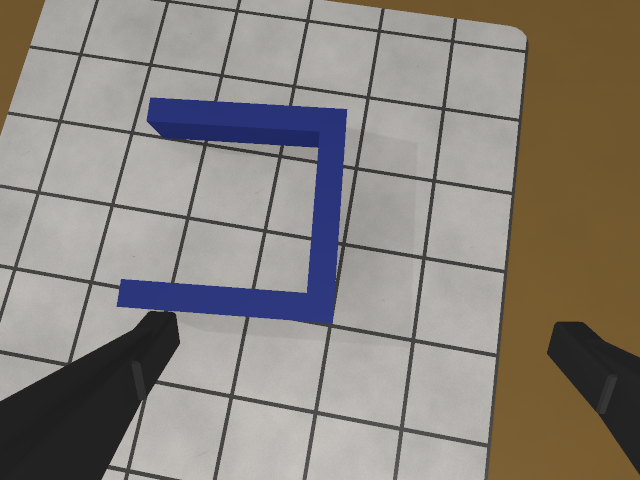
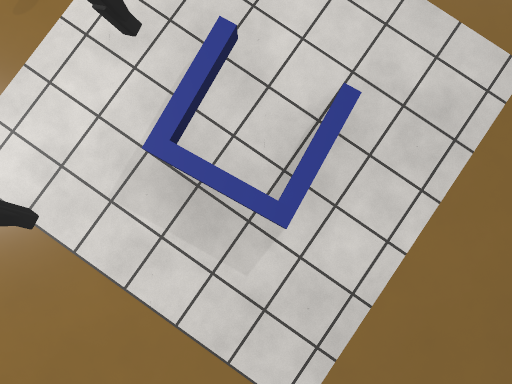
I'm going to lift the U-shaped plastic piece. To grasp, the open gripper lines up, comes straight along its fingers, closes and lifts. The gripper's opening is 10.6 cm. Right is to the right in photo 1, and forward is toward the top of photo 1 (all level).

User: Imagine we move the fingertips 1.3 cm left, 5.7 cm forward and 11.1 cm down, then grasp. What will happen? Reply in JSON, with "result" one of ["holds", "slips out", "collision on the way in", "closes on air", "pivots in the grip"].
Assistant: {"result": "holds"}

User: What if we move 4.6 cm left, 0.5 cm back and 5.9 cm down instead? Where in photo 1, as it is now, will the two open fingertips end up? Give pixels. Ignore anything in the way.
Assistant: (127, 330) and (366, 336)

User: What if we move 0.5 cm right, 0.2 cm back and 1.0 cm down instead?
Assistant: (207, 332) and (547, 341)
